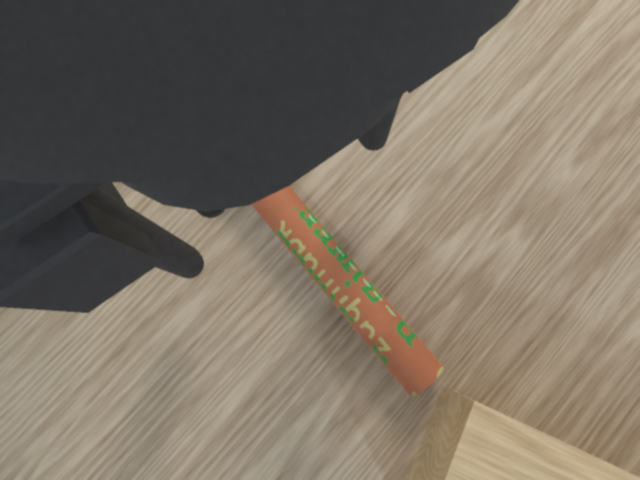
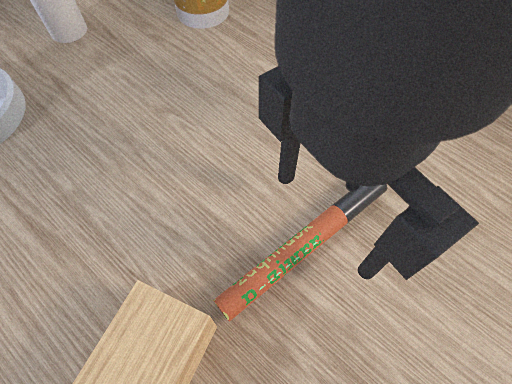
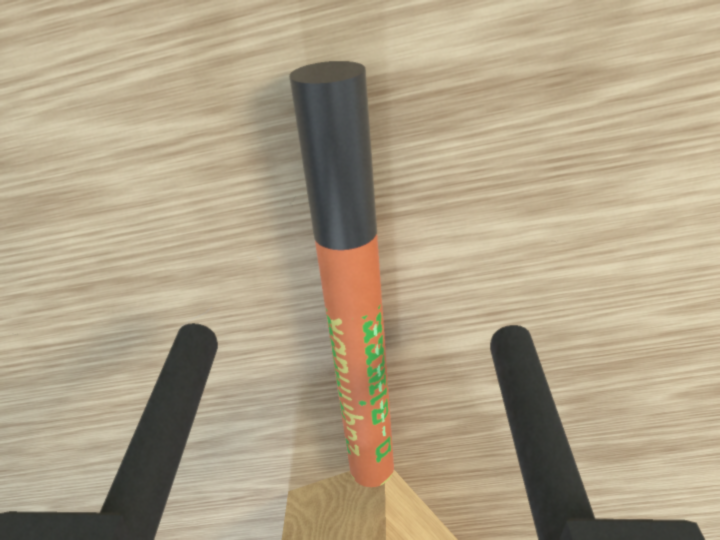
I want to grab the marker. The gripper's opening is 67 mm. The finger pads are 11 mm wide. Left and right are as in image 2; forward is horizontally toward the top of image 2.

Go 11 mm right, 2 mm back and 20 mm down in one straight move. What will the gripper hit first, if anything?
Nothing
